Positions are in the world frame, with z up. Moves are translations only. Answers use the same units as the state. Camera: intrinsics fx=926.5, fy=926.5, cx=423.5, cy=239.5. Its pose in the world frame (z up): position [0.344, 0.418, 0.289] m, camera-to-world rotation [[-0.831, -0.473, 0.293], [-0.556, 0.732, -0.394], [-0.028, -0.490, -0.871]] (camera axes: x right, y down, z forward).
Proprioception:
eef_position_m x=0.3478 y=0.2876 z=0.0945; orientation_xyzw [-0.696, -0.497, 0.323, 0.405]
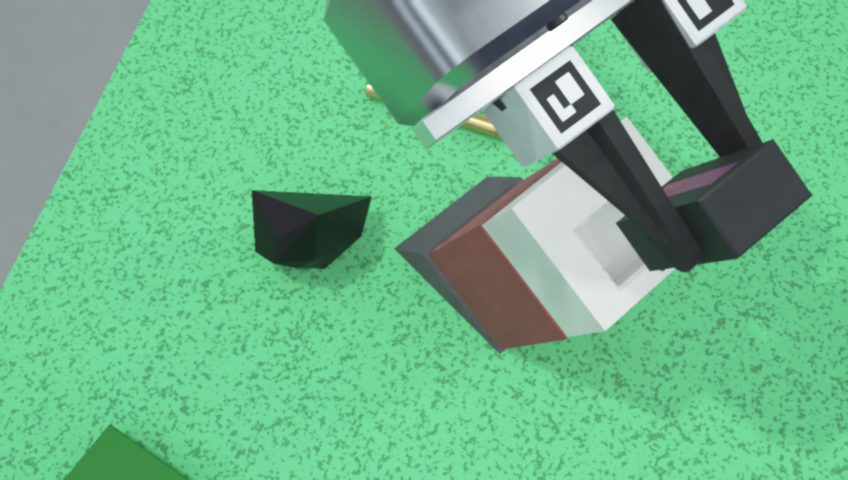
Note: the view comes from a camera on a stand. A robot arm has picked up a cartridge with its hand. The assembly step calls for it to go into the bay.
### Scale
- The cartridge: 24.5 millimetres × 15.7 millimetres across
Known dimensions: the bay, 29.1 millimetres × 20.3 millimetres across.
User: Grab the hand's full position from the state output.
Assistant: x=0.3478 y=0.2876 z=0.0945

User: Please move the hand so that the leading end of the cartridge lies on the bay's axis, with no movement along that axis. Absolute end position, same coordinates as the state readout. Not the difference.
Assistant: x=0.3456 y=0.2828 z=0.0941
